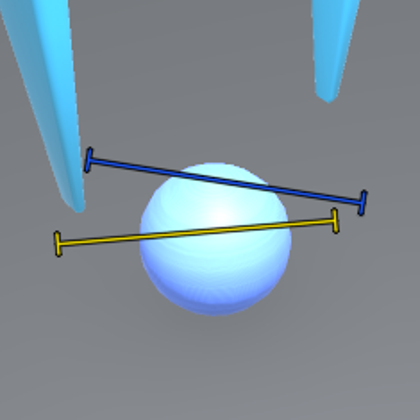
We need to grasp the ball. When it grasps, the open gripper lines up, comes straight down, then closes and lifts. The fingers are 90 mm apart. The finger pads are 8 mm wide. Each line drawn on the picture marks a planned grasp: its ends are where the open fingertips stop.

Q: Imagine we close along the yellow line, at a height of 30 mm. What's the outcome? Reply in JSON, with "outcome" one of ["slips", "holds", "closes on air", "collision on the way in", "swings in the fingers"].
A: {"outcome": "holds"}
